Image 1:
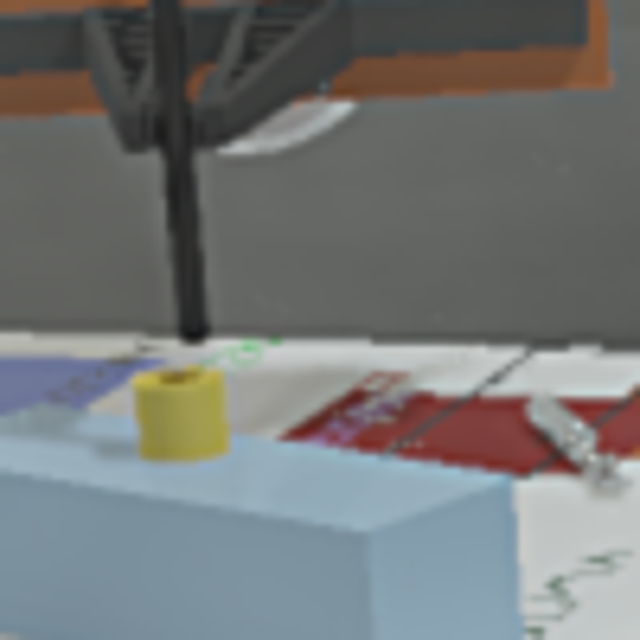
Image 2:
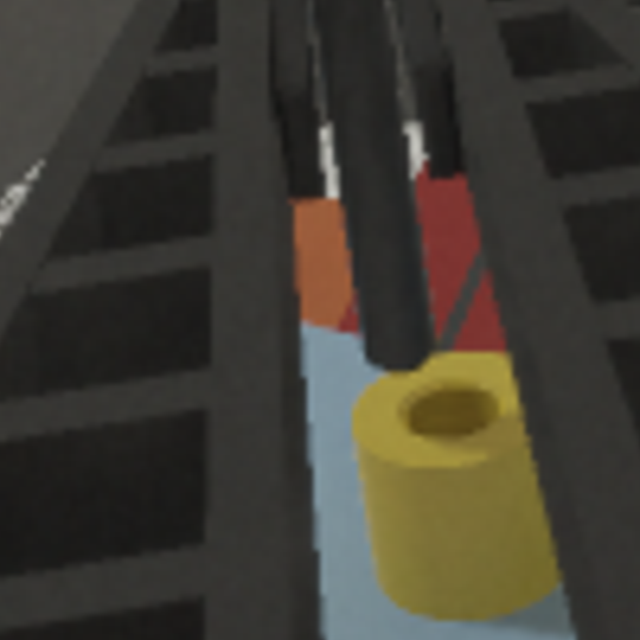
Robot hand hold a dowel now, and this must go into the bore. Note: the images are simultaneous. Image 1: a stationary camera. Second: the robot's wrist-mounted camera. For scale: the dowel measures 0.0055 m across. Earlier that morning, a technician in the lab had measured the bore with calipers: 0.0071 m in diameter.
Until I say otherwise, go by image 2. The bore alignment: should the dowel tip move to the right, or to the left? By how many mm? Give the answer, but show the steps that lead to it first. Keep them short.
Leading end at x=402, y=360, bore at x=451, y=407
Gap along the axis ≈ 5.1 mm
Pushed straight in, it lands at x=412, y=423
Its miss has a component of 41.8 px to the left
Scale that way ≈ 13.65 px/mm
Offset = 41.8 / 13.65 = 3.1 mm
Answer: right, 3.1 mm
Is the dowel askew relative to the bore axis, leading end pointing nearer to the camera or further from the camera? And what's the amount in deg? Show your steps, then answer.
If it were straight, the dowel would be seen about 60° from end-on
It's seen about 56° from end-on
Its upper end leans 60 - 56 = 4° nearer to the camera, so its leading end points further from the camera
Answer: further, 4°
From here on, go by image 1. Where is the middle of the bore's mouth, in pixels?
x=178, y=377
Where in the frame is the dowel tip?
x=194, y=343
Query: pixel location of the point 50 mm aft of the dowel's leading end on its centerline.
x=167, y=31
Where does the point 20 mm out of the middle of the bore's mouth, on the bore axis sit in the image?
x=167, y=255
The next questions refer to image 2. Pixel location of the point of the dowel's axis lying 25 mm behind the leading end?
x=356, y=48
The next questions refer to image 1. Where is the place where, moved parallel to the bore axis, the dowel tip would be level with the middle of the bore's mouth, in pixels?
x=197, y=374
